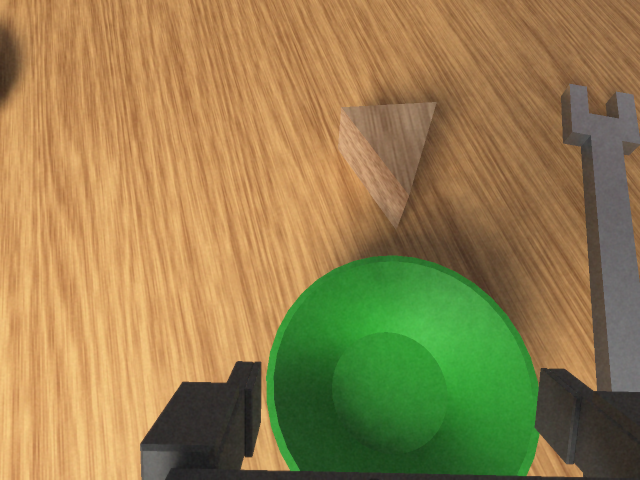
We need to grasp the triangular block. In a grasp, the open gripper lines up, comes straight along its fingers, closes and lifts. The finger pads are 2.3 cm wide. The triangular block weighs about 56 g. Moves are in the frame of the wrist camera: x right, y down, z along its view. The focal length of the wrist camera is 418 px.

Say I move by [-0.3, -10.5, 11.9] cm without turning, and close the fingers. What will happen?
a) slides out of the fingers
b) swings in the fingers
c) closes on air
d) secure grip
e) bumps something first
d

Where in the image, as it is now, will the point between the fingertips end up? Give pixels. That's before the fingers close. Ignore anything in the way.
[358, 160]
